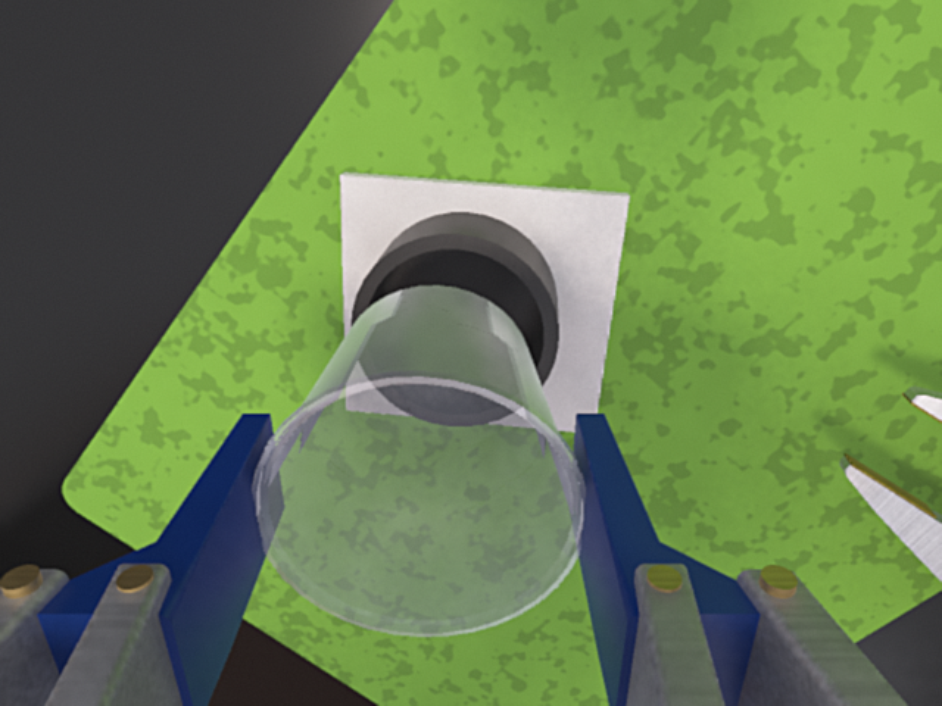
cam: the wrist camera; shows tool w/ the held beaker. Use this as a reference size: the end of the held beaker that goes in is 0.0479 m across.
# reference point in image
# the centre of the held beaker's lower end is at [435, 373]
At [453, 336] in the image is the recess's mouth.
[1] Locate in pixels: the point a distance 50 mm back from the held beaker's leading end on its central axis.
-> [421, 506]
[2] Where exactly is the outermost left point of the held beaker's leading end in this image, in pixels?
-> [342, 350]
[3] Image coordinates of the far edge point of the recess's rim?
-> [430, 410]
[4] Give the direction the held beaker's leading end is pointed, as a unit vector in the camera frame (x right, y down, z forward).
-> [0.01, -0.48, 0.88]
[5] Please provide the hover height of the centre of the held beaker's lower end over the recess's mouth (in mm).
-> 25 mm
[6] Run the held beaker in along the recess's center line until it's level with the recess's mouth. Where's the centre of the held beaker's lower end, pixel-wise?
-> [448, 335]
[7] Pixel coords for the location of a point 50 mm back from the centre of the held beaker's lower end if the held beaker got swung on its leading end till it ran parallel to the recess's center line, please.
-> [397, 492]
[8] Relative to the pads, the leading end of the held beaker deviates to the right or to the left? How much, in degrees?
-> 0°
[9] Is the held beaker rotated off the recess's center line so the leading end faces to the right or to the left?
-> left
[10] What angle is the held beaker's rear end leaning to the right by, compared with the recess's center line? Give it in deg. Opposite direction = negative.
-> 6
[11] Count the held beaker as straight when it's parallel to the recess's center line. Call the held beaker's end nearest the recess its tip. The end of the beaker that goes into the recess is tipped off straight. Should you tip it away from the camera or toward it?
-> away
